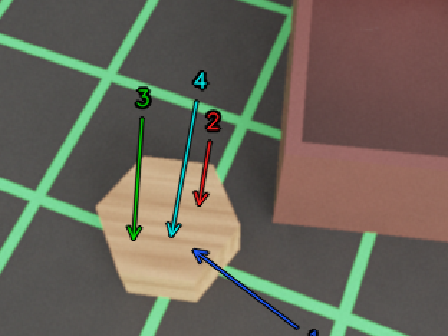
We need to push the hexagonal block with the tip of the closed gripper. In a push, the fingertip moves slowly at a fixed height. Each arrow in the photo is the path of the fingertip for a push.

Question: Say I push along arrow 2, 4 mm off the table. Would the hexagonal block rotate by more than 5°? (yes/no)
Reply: yes
